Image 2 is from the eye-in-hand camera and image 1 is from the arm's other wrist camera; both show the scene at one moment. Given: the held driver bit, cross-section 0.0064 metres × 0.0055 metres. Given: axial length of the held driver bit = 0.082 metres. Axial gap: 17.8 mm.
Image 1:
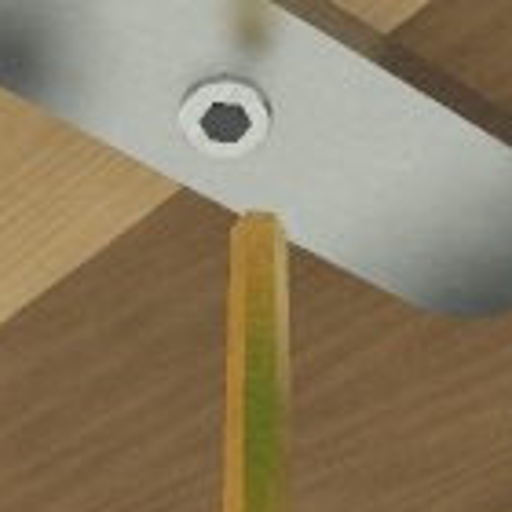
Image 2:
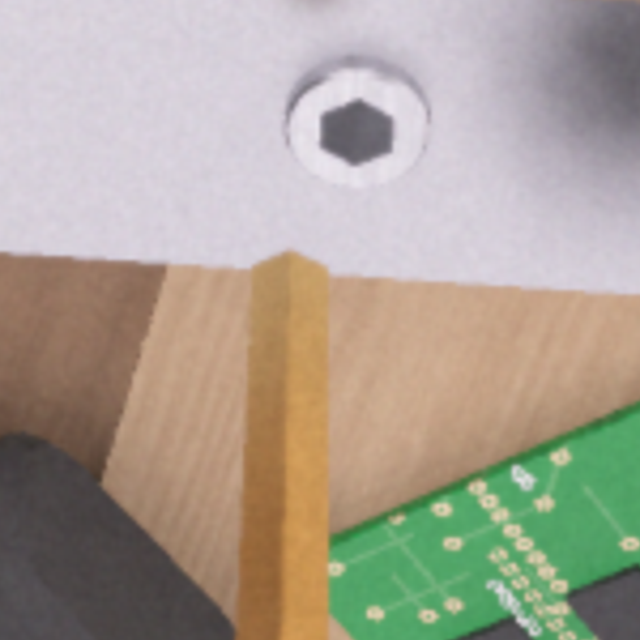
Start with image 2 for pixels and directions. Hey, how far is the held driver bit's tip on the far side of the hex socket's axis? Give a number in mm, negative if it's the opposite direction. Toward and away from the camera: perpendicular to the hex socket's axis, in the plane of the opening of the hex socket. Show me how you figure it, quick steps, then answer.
Image 2: tip at (290, 279), hex socket at (356, 132)
Image 1: tip at (258, 228), hex socket at (225, 122)
Let g be the gap along the axis, d the offset away from image 2's camera, and s the offset to the right in image 2
s ≈ -4.4 mm
In image 2 it looks 10.8 mm out along the axis: 0.59 g + 0.81 d + 0.02 s = 10.8
In image 1 it looks 12.1 mm out along the axis: 0.58 g - 0.68 d - 0.46 s = 12.1
Solving: g = 17.9 mm, d = 0.4 mm
=> 0.4

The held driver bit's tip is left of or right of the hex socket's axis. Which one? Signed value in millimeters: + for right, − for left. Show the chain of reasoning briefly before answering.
Tip at (290, 279), hex socket at (356, 132)
Gap along the axis ≈ 17.8 mm
Pushed straight in, it lands at (301, 133)
Its miss has a component of 55.1 px left
Scale that way ≈ 12.51 px/mm
Offset = 55.1 / 12.51 = 4.4 mm
=> -4.4

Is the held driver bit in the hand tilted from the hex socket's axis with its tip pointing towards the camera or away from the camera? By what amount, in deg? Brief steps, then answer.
If it were straight, the held driver bit would be seen about 40° from end-on
It's seen about 41° from end-on
Its tail end leans 41 - 40 = 1° away from the camera, so its tip points towards the camera
=> Towards, 1°
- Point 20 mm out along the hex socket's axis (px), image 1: (225, 225)
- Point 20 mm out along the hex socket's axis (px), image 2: (349, 298)
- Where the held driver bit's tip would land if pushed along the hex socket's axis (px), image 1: (255, 137)
